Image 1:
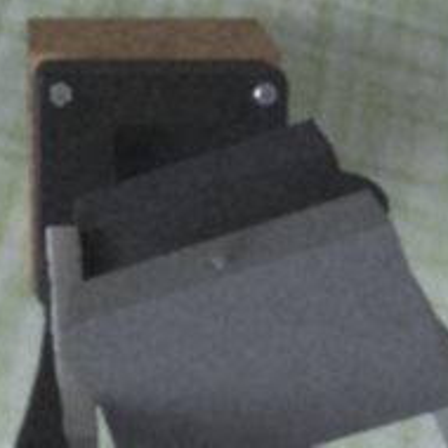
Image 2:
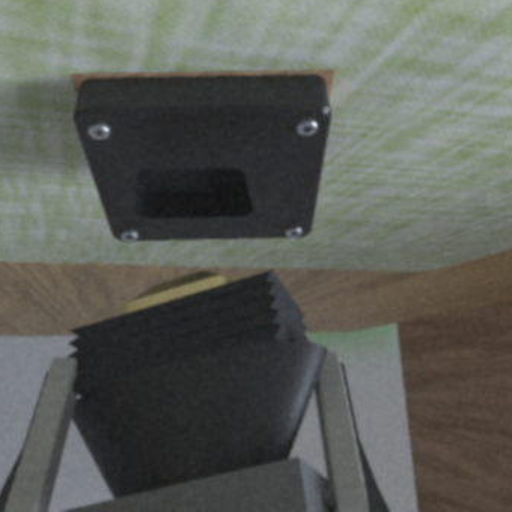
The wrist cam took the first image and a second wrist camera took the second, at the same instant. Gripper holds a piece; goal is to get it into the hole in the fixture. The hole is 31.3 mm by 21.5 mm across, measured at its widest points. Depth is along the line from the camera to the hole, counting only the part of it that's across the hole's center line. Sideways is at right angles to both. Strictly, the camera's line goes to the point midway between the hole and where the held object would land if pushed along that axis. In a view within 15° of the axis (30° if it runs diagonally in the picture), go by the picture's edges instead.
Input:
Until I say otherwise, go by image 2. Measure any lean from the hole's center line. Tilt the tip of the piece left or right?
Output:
Right

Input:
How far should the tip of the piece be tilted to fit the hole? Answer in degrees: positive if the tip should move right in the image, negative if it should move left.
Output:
+5°

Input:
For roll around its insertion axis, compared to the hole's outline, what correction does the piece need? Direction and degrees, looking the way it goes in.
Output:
Clockwise 21°

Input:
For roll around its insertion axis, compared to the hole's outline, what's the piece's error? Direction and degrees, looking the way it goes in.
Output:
Counterclockwise 21°

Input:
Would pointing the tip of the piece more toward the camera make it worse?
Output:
No

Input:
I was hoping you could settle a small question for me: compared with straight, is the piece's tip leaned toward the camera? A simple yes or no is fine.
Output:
No

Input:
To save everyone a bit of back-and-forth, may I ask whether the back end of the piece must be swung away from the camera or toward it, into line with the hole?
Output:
Away

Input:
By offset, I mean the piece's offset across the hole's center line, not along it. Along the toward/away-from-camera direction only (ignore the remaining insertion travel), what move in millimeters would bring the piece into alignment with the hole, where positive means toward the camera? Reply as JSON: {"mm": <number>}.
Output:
{"mm": 4}

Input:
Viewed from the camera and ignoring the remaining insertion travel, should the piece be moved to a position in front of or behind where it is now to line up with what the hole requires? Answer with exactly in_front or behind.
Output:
in_front

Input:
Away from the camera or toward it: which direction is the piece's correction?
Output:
Toward the camera.
